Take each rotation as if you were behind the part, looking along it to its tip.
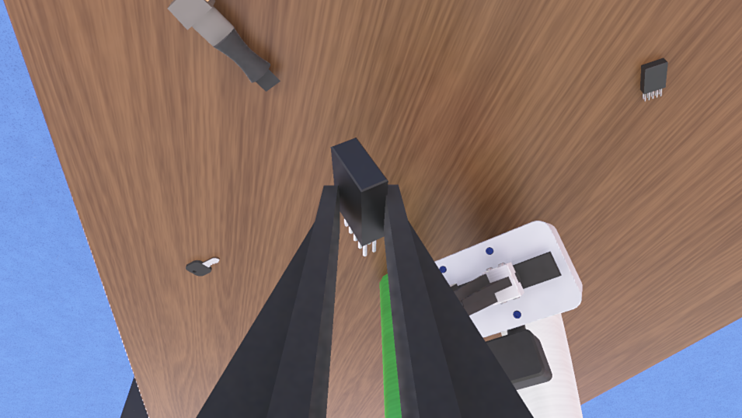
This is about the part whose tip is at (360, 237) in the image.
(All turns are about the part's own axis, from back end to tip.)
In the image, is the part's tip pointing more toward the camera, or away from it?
Away

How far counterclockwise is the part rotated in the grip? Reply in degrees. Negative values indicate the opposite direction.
27
